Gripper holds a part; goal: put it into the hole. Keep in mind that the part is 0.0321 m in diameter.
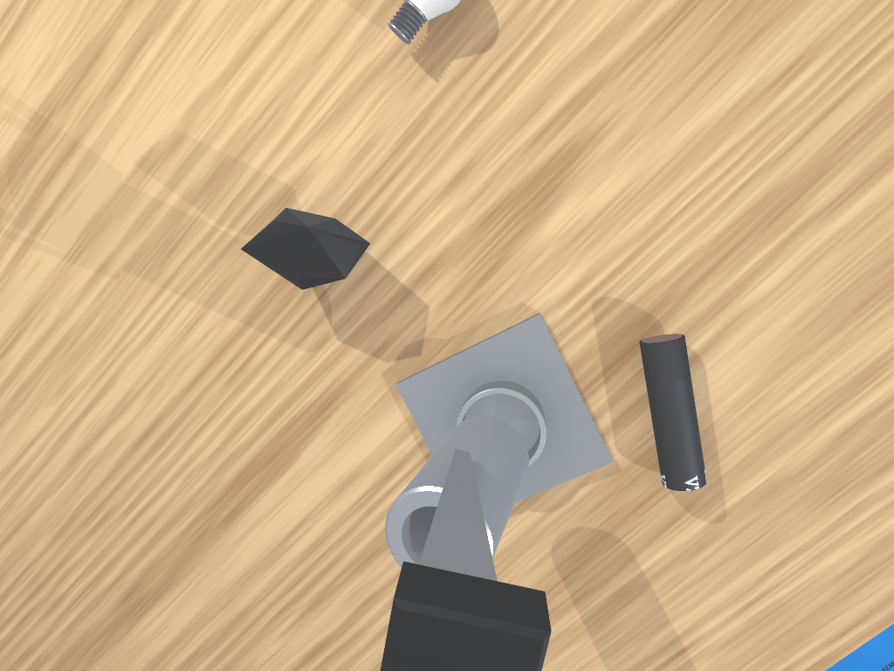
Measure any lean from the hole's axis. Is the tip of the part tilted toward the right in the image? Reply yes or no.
yes
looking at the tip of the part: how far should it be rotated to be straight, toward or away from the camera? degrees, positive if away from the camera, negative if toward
+7°
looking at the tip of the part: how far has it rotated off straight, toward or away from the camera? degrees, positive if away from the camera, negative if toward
-7°
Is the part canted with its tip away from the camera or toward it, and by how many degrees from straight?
Tip toward the camera, 7°
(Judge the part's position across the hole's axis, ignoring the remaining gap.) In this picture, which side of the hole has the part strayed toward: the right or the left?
It has strayed toward the left.
